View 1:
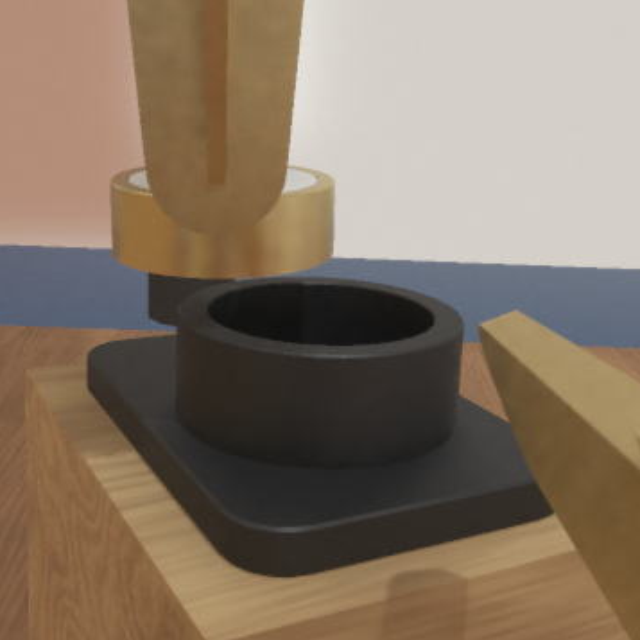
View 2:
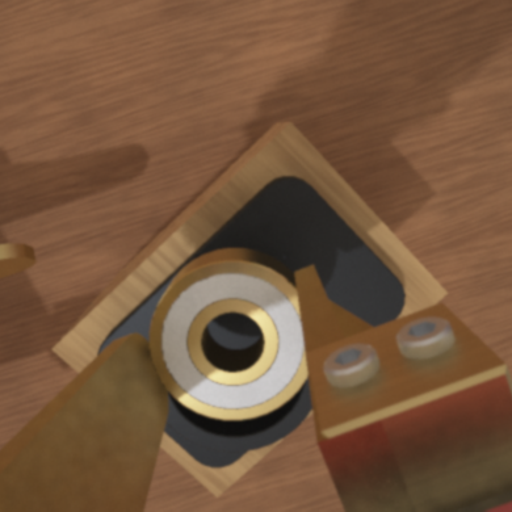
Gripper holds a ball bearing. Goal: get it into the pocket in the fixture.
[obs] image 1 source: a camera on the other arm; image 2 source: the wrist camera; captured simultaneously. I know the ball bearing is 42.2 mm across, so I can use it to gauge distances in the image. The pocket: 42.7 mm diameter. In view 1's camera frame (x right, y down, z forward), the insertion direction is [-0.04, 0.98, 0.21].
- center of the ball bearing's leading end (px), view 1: (223, 249)
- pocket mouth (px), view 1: (320, 310)
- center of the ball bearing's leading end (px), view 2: (236, 322)
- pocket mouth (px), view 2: (235, 372)
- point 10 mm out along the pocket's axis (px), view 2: (235, 389)
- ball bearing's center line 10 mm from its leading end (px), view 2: (233, 336)
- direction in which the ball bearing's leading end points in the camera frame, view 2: [-0.02, -0.14, 0.99]
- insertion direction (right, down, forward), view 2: [-0.05, -0.16, 0.99]
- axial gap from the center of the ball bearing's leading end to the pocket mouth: 9.6 mm
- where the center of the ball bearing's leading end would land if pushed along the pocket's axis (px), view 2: (237, 309)
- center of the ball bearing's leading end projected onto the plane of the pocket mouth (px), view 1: (222, 297)
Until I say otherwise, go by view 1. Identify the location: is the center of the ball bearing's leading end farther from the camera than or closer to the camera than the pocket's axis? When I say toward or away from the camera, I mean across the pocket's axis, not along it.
farther
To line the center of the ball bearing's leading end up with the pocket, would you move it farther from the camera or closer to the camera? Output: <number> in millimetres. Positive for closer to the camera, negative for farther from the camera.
+6.5
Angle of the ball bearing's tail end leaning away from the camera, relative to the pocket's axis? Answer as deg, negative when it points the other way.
-2
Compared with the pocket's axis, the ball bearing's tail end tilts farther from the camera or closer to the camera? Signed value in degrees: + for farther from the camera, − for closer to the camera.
-2
